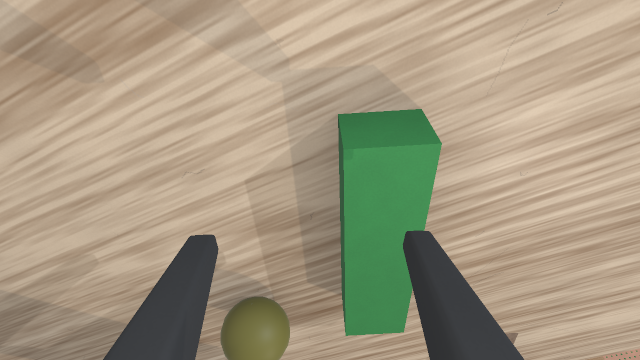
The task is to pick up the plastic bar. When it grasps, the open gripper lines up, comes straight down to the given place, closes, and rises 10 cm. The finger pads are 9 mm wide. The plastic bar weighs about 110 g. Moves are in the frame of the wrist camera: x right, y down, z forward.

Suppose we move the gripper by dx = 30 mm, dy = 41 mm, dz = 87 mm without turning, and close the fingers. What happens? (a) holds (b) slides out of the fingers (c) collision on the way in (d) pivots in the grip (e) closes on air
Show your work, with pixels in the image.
Open fingertips: (315, 286) and (418, 284)
Their height above the table: 10 mm
Way in: clear.
The fingers overlap it by 16 mm from their tips.
Width at the pads: 33 mm
Once gripped, the pads press on it head-on.
Weight: about 110 g
Center of mass: (376, 242), 40 mm horizontally from the middle of where it's gripped
The pads can hold that.
Answer: a
